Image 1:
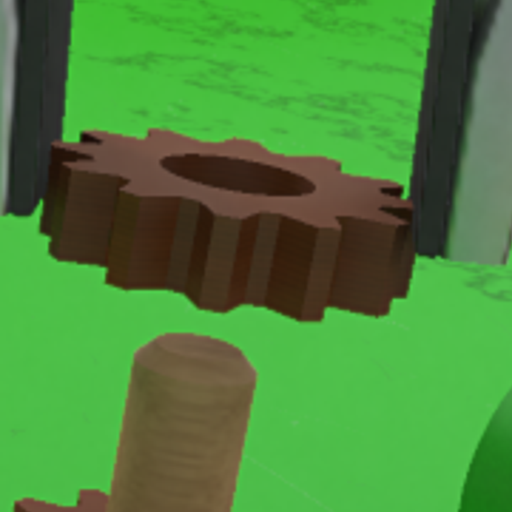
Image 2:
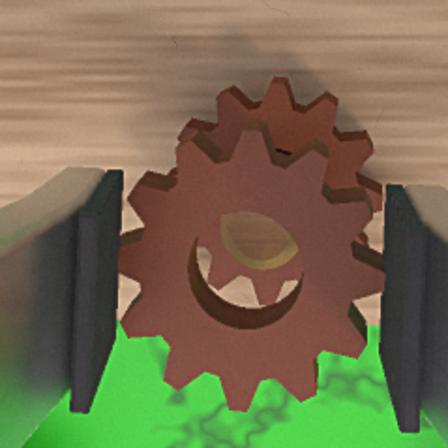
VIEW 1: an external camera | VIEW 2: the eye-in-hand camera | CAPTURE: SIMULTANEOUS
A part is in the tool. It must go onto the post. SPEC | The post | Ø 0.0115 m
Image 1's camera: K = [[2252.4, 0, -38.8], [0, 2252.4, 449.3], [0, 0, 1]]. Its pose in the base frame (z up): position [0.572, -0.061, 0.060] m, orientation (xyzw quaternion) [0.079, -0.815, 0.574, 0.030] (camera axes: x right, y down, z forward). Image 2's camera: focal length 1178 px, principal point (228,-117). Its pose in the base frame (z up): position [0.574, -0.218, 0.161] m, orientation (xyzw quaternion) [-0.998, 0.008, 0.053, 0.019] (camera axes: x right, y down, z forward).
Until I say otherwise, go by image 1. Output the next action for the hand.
It's lined up and straight, so slide it straight on.
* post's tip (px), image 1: (199,346)
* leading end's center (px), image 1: (221,263)
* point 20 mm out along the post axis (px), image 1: (239,130)
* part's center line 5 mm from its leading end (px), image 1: (231,209)
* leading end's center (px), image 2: (251,252)
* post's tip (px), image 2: (260,230)
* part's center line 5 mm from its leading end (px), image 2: (247,263)
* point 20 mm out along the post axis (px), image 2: (247,273)
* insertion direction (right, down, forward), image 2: [0.11, 0.04, 0.99]
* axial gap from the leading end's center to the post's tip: 8 mm
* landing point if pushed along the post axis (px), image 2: (256,236)
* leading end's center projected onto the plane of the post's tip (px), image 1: (206,345)
